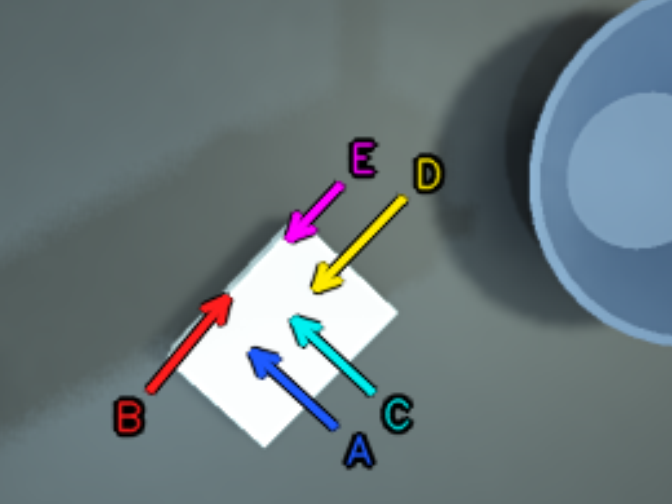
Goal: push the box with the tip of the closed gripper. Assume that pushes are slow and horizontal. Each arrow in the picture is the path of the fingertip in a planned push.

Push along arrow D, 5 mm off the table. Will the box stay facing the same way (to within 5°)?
Yes
